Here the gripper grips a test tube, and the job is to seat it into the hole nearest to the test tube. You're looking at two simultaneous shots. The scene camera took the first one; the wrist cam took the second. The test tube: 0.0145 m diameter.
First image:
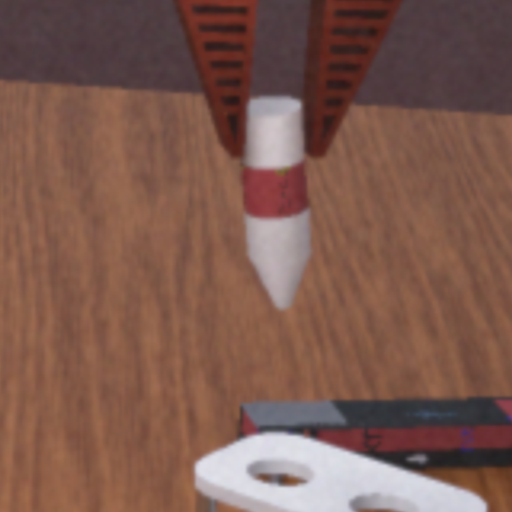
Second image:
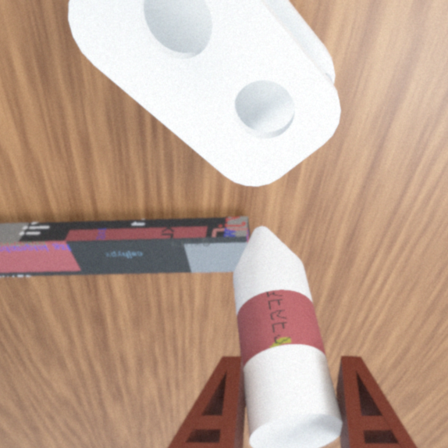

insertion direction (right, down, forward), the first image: [-0.09, 0.87, 0.48]
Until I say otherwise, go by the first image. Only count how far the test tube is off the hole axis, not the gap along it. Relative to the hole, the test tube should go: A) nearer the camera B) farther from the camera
A
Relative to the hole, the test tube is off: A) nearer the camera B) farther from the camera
B
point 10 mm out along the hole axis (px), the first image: (284, 432)
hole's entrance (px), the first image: (280, 472)
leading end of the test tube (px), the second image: (261, 232)
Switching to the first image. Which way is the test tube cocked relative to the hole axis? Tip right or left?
right
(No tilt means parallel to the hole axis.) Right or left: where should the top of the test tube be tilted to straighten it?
right
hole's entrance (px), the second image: (264, 111)
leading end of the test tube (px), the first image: (283, 305)
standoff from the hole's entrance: 0.038 m
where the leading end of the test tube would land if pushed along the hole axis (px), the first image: (270, 457)
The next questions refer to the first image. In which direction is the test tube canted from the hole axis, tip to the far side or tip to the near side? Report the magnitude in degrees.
2 degrees to the far side
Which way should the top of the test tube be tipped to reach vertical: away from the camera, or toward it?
away
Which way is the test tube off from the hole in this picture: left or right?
left
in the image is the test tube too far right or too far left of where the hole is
too far left
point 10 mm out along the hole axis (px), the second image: (262, 130)
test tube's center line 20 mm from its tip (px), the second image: (273, 301)
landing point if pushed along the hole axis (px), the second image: (266, 141)
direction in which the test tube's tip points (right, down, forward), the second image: [-0.14, -0.74, 0.66]
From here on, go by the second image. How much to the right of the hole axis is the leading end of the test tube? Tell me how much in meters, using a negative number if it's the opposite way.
+0.001
